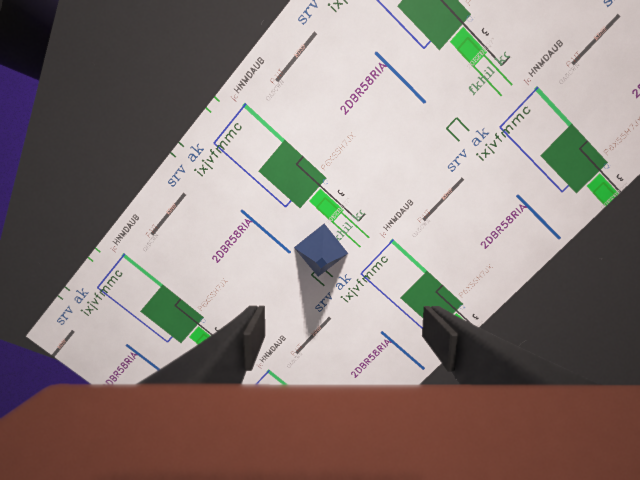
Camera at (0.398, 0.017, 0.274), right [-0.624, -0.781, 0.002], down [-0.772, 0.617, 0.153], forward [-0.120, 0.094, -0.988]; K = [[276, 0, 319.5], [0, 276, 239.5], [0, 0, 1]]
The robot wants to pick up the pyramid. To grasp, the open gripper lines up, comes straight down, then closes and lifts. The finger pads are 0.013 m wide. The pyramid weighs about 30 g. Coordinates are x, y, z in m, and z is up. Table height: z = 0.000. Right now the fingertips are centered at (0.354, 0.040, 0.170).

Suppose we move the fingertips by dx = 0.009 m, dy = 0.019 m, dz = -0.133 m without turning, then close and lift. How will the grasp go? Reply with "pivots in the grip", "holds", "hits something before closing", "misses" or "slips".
holds

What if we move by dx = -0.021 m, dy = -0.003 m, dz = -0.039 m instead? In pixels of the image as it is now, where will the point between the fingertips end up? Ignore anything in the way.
(365, 315)

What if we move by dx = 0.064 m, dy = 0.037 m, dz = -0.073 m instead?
(228, 232)
